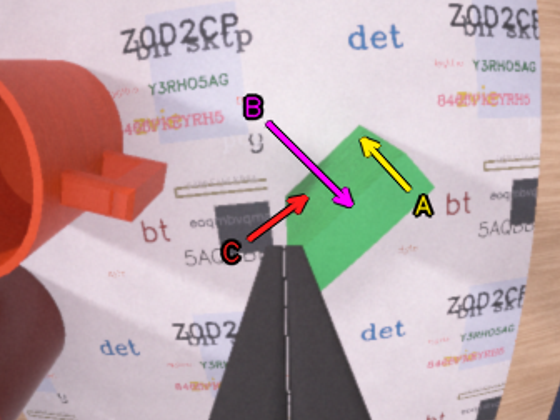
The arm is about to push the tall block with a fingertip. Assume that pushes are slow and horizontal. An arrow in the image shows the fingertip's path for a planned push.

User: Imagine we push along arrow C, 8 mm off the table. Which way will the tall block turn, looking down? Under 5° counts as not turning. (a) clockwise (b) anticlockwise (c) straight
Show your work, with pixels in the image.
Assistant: The push goes from [250, 238] to [304, 198].
In the image, it goes mostly right.
The center of mass is at [344, 192]. Projected to the push's height, it's at [335, 175].
The push's line passes through the center of mass.
Pushing right, through the center of mass, slides it with almost no turn.
Answer: c
